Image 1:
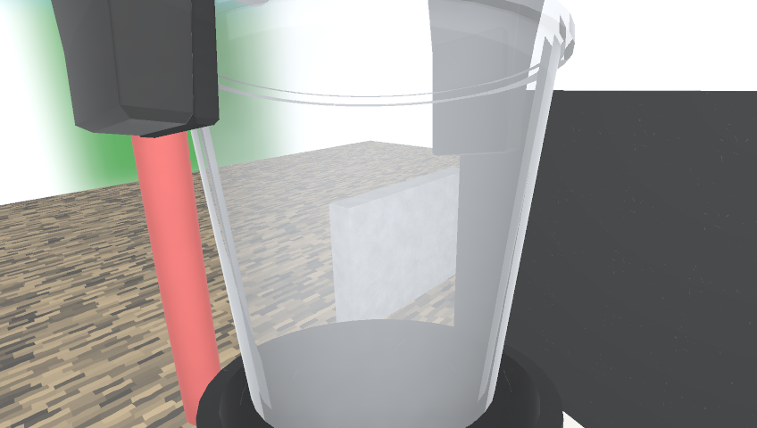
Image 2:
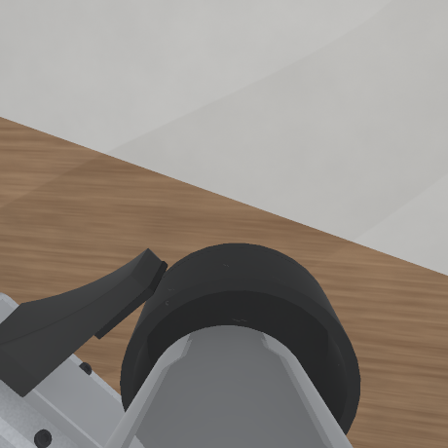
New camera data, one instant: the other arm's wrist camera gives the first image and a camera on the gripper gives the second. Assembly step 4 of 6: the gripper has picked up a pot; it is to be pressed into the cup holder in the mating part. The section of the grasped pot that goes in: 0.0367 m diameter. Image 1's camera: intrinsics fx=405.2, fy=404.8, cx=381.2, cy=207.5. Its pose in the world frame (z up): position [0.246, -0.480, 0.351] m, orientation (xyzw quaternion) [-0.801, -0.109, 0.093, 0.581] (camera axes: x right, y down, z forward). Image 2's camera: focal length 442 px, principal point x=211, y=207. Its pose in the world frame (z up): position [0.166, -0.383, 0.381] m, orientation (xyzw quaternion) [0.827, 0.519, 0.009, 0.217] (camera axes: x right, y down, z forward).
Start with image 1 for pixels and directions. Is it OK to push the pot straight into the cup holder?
Yes. It's lined up and straight, so push it straight in.
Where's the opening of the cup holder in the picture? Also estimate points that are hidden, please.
x=380, y=376
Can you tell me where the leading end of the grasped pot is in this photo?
x=373, y=372
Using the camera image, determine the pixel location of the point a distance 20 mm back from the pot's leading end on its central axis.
x=371, y=246
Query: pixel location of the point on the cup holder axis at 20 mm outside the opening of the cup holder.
x=378, y=256
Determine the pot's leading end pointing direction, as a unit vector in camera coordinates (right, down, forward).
[0.01, 1.00, 0.07]
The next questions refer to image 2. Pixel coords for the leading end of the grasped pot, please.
x=228, y=399
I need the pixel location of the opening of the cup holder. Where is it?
x=239, y=390
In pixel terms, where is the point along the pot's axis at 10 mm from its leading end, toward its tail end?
x=228, y=431
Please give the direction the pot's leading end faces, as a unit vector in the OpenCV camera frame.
[0.03, -0.22, 0.97]
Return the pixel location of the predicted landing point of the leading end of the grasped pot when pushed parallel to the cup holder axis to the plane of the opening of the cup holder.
x=228, y=394
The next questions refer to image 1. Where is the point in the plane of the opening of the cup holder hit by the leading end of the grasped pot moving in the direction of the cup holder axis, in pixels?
x=373, y=385
